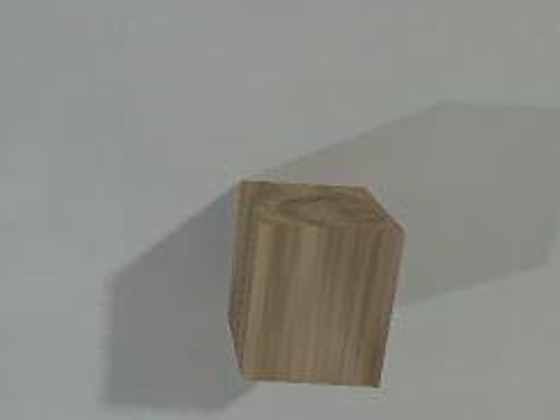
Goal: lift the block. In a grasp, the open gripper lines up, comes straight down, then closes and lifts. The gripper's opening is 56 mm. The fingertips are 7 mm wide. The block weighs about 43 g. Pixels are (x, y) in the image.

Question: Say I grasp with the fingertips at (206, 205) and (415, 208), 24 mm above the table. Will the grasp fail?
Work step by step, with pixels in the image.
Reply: Way in: clear.
The fingers overlap it by 23 mm from their tips.
Width at the pads: 35 mm
Once gripped, the pads press on it head-on.
Weight: about 43 g
Center of mass: (306, 278), 20 mm horizontally from the middle of where it's gripped
The pads can hold that.
Answer: No.
